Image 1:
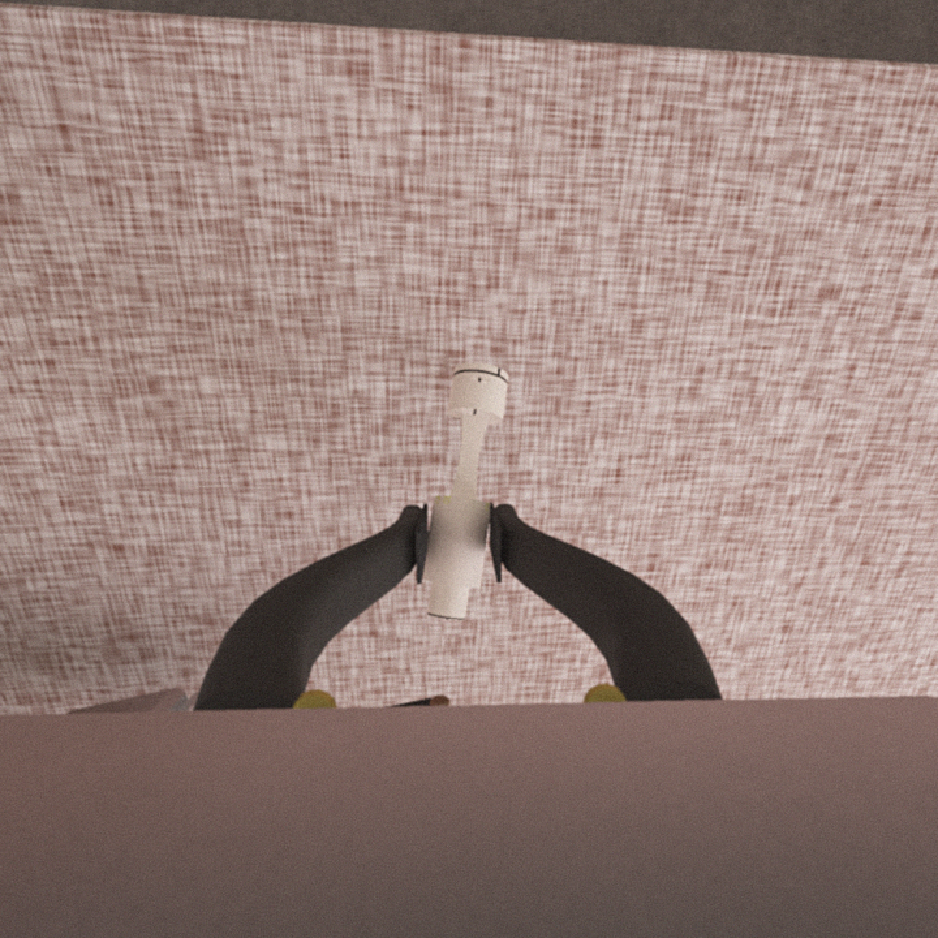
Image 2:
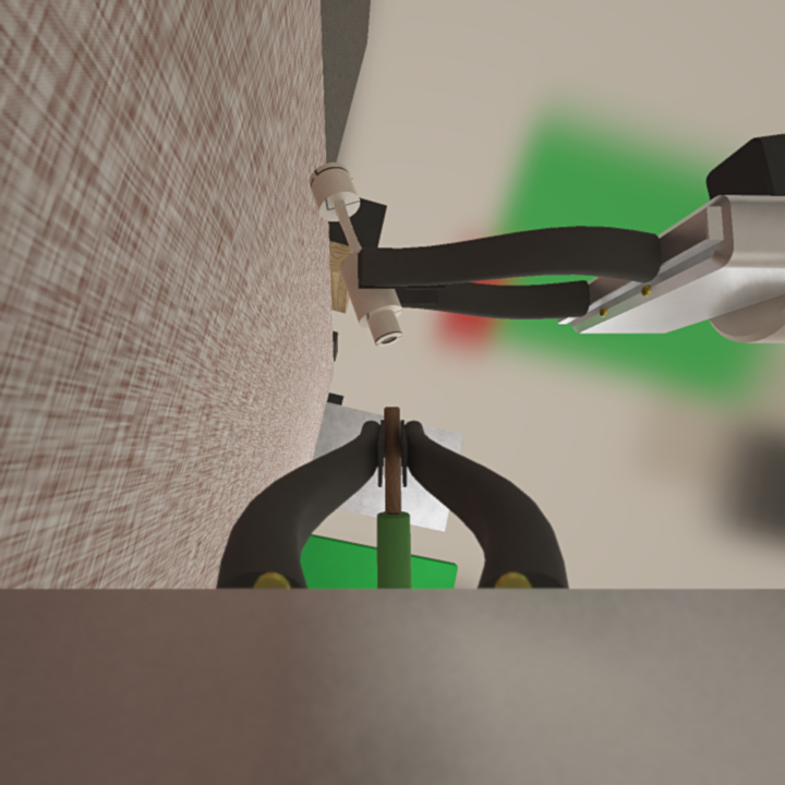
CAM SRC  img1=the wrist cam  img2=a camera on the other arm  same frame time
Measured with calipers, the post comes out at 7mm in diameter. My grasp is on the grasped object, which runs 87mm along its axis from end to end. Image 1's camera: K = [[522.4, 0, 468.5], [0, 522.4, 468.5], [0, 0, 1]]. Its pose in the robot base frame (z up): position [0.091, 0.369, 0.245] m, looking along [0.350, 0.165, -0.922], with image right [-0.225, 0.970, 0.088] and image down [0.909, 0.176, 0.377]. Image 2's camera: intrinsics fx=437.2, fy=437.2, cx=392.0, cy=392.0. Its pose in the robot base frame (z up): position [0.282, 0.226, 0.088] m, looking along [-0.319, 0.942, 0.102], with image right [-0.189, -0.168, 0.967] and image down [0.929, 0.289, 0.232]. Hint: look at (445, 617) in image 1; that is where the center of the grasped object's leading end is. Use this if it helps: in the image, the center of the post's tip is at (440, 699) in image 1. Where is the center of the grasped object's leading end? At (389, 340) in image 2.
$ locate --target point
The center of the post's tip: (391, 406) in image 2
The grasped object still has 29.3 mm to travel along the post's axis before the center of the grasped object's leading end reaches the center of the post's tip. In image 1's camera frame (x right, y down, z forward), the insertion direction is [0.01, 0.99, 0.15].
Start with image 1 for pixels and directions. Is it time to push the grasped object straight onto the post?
No. Swing the grasped object's back end 9.6° to the left and 18.0° nearer to the camera, pivoting on its leading end. Move the grasped object 2.5 mm to the left and 0.6 mm nearer to the camera. Then push it straight on.
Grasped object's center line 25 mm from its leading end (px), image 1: (456, 542)
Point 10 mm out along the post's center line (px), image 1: (439, 672)
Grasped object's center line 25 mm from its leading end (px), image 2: (370, 290)
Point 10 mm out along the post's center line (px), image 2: (391, 383)
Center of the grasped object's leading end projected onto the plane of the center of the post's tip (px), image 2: (390, 407)
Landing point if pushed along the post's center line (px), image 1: (447, 698)
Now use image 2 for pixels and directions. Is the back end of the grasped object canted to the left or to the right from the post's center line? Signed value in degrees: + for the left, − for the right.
+18.6
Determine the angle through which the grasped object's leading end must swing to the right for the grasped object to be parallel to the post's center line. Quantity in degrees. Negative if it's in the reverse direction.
-18.6
